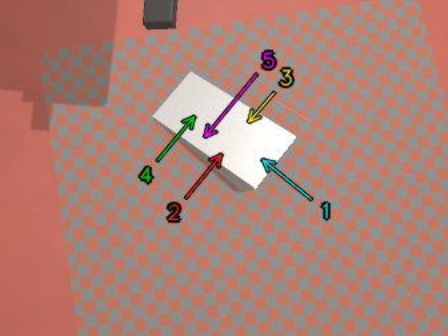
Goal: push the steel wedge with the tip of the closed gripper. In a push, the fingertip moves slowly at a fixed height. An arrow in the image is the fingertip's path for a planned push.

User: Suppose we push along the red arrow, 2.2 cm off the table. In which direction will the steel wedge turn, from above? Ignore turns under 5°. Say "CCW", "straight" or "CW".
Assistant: straight
